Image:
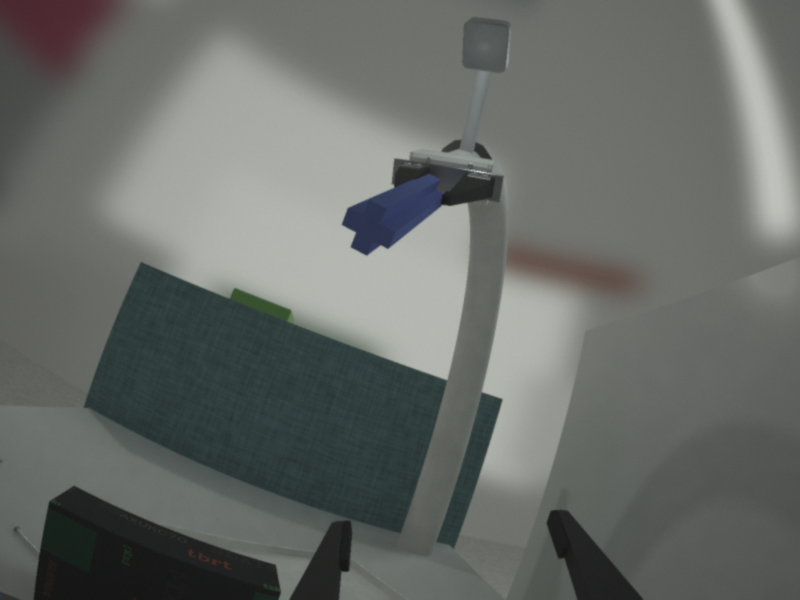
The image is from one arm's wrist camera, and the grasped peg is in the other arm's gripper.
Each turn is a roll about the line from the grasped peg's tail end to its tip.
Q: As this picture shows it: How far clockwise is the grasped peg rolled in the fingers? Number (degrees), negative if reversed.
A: 17.2

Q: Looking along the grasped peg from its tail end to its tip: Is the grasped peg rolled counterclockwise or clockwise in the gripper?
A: Counterclockwise
